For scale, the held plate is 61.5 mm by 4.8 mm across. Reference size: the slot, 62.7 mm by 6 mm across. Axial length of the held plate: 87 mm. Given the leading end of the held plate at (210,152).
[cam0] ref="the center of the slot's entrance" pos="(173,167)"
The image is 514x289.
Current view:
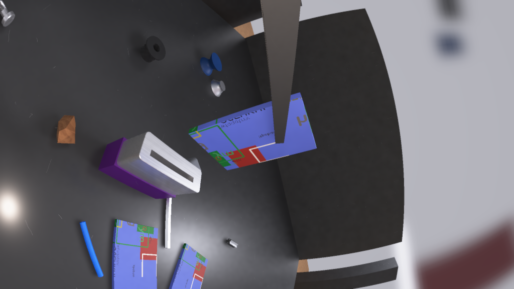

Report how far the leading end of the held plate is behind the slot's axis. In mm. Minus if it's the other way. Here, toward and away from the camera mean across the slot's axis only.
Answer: 5.3
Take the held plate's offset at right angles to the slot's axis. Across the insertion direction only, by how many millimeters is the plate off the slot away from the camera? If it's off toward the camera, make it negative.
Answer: +5.3 mm
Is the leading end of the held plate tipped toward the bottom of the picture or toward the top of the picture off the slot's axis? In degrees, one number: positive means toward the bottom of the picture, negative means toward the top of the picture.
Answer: 3
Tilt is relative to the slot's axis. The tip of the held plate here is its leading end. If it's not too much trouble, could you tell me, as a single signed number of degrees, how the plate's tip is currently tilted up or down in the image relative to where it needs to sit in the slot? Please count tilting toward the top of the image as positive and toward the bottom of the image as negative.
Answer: -3°
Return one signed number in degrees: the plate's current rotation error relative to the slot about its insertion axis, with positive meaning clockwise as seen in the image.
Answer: 3
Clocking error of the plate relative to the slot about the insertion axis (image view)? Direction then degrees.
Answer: CW 3 deg
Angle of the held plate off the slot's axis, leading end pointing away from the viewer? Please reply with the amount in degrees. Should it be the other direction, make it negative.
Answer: -1
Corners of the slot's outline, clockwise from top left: (151,149), (193,177), (193,182), (149,155)
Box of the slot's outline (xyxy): [149, 149, 193, 182]
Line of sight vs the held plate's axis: 60°
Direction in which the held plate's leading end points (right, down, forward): [-0.92, 0.25, 0.29]
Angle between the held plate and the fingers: 73°
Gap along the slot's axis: 40.7 mm
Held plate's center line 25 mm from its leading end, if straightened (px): (235,146)
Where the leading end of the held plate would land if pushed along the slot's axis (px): (175,159)
